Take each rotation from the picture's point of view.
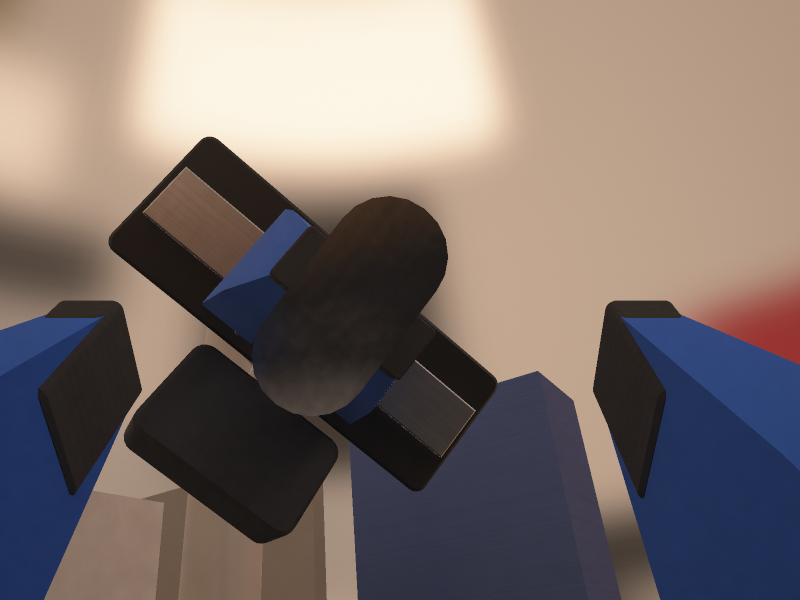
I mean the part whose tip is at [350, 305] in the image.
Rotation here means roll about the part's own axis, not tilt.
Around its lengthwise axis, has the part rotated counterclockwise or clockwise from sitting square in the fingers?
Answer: counterclockwise
